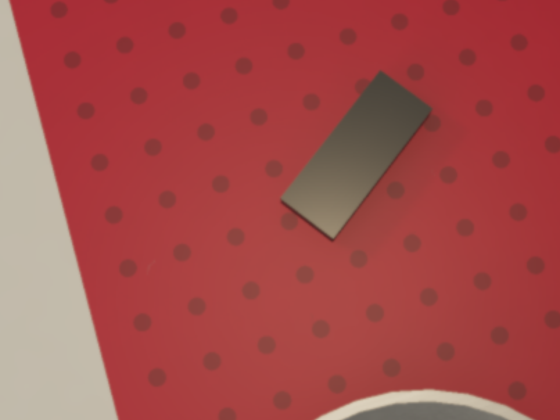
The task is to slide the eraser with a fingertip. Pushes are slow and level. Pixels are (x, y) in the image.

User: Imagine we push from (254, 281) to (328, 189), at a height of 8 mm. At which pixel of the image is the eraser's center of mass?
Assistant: (356, 156)

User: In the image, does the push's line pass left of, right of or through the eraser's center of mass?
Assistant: Through it

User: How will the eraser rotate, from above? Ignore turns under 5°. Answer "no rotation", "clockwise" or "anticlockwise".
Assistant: no rotation
